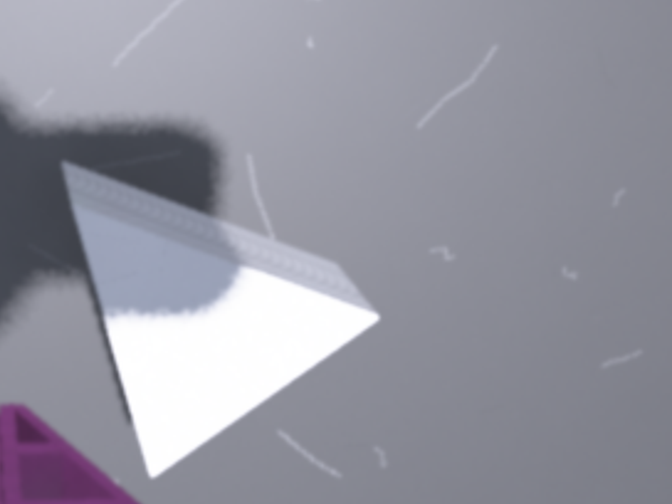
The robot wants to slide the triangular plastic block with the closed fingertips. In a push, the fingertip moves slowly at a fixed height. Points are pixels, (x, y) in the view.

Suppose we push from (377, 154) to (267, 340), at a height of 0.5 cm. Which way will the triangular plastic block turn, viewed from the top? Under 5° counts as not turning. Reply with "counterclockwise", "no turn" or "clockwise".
clockwise

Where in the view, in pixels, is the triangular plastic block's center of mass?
(189, 309)

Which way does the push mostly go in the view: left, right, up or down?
down
